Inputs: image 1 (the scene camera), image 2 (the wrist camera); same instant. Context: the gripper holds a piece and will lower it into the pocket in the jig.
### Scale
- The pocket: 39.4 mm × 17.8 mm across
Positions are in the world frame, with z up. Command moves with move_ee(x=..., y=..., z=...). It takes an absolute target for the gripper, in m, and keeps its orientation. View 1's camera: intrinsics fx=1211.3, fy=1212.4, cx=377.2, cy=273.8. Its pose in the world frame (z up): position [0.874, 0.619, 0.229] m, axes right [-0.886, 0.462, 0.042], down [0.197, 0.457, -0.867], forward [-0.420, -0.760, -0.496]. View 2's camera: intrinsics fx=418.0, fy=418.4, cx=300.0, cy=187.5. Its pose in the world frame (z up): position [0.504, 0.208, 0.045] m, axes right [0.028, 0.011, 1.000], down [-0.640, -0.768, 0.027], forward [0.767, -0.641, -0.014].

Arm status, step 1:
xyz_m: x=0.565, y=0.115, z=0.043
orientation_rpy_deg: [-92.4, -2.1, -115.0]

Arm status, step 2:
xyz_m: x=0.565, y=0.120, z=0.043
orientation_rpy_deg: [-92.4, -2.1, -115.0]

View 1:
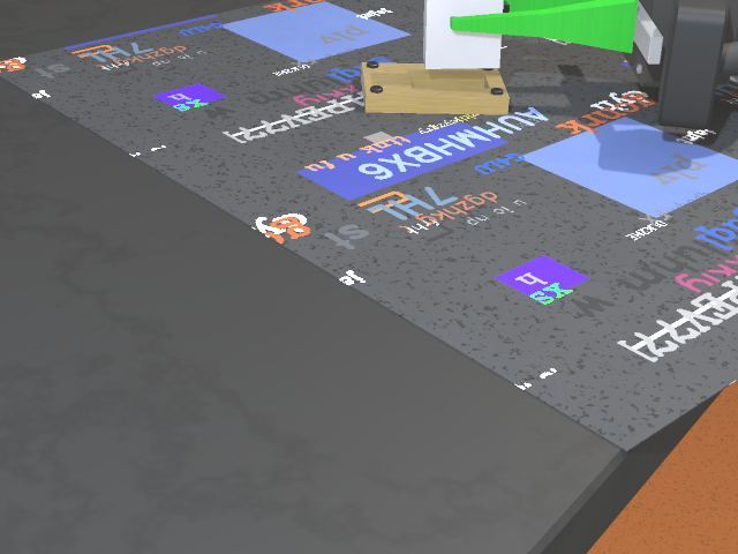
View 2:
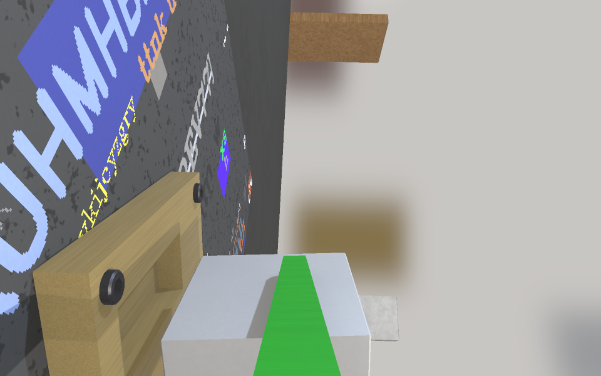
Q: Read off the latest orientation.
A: [-92.4, -2.1, -115.0]
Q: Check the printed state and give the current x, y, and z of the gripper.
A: x=0.565, y=0.120, z=0.043
